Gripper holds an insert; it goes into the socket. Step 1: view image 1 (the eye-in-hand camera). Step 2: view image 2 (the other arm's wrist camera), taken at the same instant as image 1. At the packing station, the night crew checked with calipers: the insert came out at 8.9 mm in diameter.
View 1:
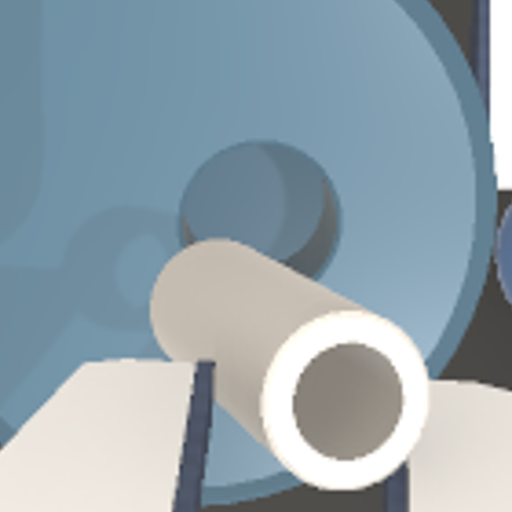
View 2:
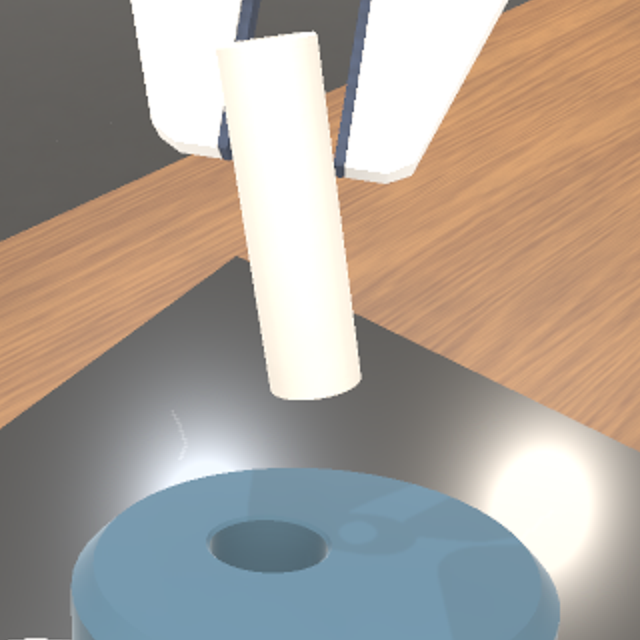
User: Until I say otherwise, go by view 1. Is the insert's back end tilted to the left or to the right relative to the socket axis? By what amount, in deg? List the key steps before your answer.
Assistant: Tip at (215, 306)
30 mm back along its center line: (337, 393)
If it were straight, that would be at (225, 431)
The difference has a component of 113.1 px to the right
At about 19.57 px/mm, that's 113.1 / 19.57 = 5.8 mm
Its back end leans asin(5.8 / 30) = 11° that way, so its tip points to the left
Answer: Right, 11°
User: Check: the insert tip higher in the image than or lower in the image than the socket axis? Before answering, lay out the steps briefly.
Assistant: Tip at (215, 306), socket at (260, 222)
Gap along the axis ≈ 16.0 mm
Pushed straight in, it lands at (212, 261)
Its miss has a component of 38.2 px toward the bottom of the picture
Scale that way ≈ 13.28 px/mm
Offset = 38.2 / 13.28 = 2.9 mm
Answer: Lower
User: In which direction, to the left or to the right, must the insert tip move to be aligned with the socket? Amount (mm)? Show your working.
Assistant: Tip at (215, 306), socket at (260, 222)
Gap along the axis ≈ 16.0 mm
Pushed straight in, it lands at (212, 261)
Its miss has a component of 47.8 px to the left
Scale that way ≈ 13.23 px/mm
Offset = 47.8 / 13.23 = 3.6 mm
Answer: Right, 3.6 mm
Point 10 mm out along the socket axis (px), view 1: (265, 246)
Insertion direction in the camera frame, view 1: [-0.09, 0.03, 1.00]
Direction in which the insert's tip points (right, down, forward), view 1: [-0.28, 0.08, 0.96]
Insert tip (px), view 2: (315, 382)
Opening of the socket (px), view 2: (269, 542)
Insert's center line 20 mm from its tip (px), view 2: (285, 177)
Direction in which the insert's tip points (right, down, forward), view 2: [0.13, 0.93, 0.35]
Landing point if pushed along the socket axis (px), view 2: (306, 531)
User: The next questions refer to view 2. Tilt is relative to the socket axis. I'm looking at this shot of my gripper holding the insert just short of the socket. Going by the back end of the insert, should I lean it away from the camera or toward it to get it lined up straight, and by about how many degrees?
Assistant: Away from the camera, 3°
